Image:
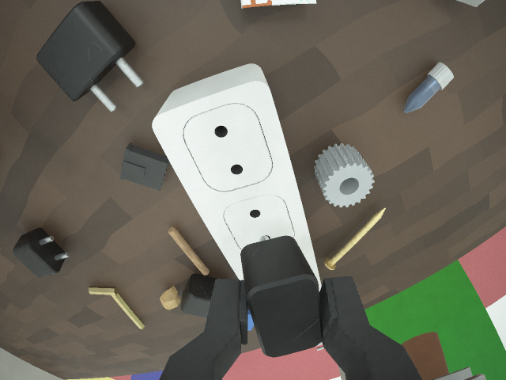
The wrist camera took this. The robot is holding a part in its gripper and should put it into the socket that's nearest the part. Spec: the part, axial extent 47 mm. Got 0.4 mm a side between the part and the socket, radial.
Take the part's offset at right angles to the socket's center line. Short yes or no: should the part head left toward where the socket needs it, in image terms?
Yes

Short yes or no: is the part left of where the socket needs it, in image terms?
No

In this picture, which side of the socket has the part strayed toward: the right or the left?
It has strayed toward the right.

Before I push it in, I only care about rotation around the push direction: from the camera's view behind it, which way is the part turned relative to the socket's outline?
Clockwise

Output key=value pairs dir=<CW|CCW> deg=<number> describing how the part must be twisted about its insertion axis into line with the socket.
dir=CCW deg=7

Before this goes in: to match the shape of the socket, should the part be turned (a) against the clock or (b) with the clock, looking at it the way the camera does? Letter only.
a

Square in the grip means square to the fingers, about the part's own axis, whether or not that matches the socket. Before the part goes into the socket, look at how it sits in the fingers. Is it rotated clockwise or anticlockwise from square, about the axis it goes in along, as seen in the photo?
It's rotated anticlockwise from square.

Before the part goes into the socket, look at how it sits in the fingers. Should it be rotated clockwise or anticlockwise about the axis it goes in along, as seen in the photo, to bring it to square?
It should be rotated clockwise.

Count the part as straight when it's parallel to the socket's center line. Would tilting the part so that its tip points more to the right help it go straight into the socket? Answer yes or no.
yes

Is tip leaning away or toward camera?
away

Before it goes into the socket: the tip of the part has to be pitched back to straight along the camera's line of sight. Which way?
Toward the lens

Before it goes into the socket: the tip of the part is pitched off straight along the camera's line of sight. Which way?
Away from the lens

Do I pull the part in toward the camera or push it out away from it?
Pull it in toward the camera, 5.7 mm.

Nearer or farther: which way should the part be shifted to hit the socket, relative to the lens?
Nearer
